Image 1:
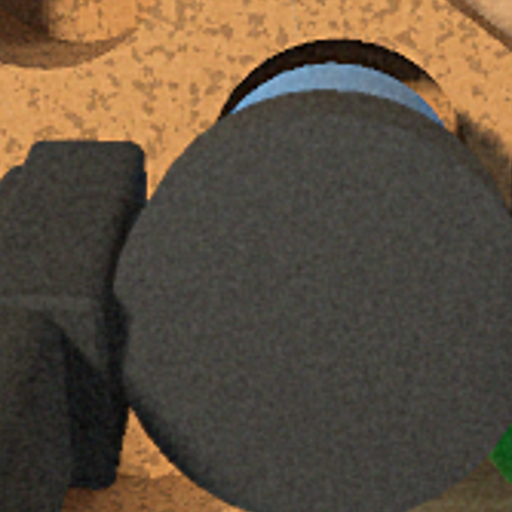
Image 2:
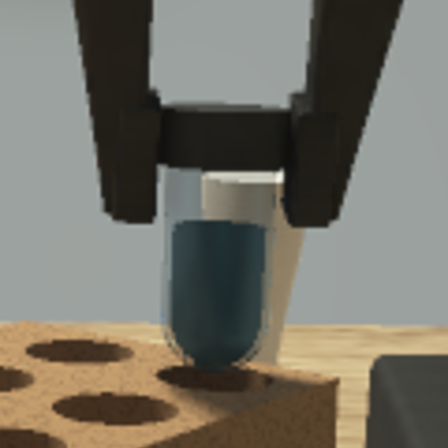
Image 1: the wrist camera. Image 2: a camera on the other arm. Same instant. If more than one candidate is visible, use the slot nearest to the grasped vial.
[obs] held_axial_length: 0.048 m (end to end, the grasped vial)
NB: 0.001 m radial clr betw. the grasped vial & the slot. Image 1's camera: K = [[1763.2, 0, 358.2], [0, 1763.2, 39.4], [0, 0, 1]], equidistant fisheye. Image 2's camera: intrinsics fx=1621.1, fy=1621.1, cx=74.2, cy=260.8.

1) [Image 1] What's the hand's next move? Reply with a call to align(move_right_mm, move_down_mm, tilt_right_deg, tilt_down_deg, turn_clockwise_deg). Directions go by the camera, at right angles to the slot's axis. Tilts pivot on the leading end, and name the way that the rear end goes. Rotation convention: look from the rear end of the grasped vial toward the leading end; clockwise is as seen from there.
align(0.2, 0.3, 0, 0, 0)
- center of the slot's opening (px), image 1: (338, 168)
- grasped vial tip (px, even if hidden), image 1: (335, 168)
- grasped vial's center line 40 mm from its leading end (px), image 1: (326, 290)
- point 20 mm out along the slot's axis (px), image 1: (335, 220)
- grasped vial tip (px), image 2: (213, 370)
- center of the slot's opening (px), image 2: (214, 377)
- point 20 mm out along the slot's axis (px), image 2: (218, 270)
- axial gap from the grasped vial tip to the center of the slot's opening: 1 mm
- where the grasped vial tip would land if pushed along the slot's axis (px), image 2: (212, 377)
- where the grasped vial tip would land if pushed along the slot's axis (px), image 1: (335, 165)
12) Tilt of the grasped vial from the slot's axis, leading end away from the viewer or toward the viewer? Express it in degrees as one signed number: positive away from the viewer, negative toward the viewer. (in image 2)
0
